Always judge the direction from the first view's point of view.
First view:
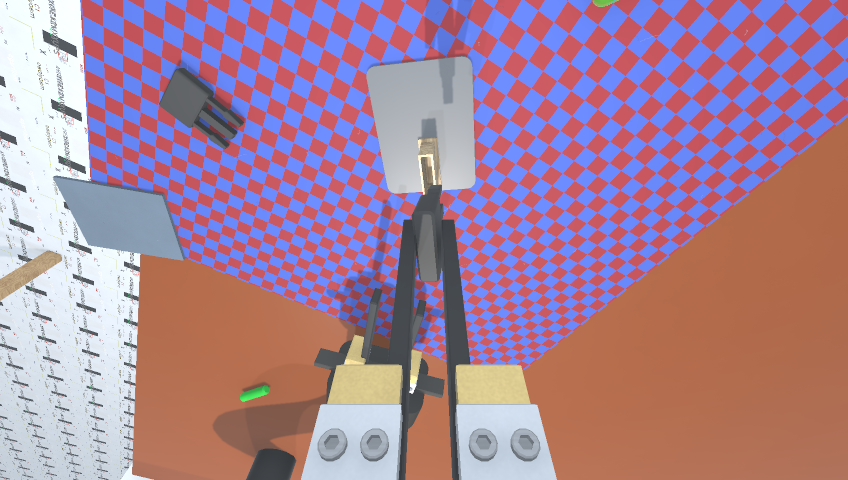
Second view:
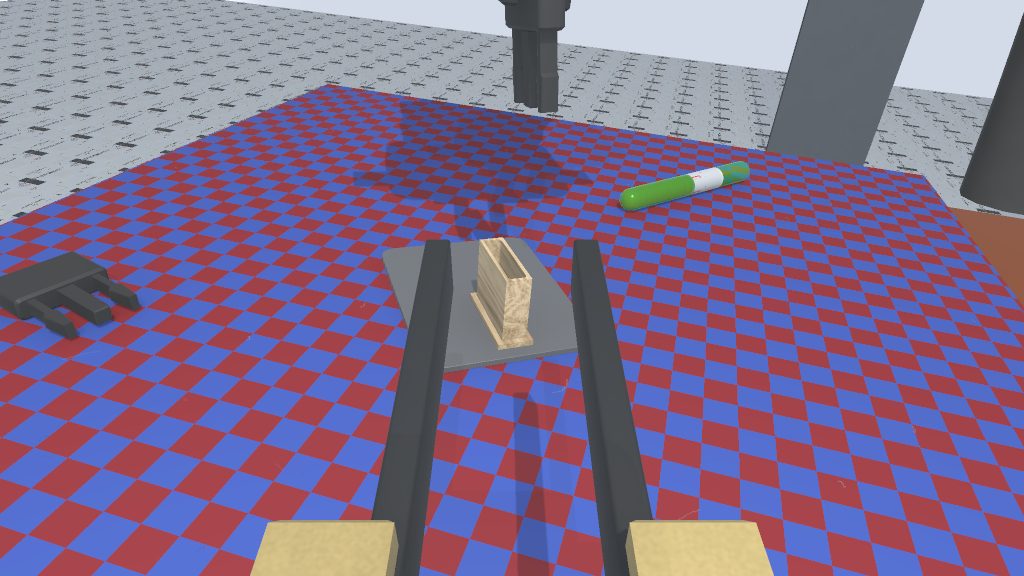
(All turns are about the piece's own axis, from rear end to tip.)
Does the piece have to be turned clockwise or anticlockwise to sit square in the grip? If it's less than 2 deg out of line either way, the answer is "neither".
clockwise
